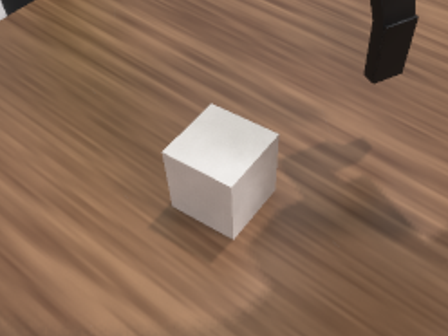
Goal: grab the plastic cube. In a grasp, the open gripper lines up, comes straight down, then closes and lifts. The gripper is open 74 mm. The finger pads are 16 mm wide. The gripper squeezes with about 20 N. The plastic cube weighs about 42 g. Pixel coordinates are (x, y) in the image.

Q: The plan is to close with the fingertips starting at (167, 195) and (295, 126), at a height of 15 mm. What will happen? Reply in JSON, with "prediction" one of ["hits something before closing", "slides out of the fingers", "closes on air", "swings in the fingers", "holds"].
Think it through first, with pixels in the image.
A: Way in: clear.
The fingers overlap it by 21 mm from their tips.
Width at the pads: 39 mm
Once gripped, the pads press on it about 5° from head-on.
Weight: about 42 g
Center of mass: (222, 172), 7 mm horizontally from the middle of where it's gripped
The pads can hold that.
Answer: {"prediction": "holds"}
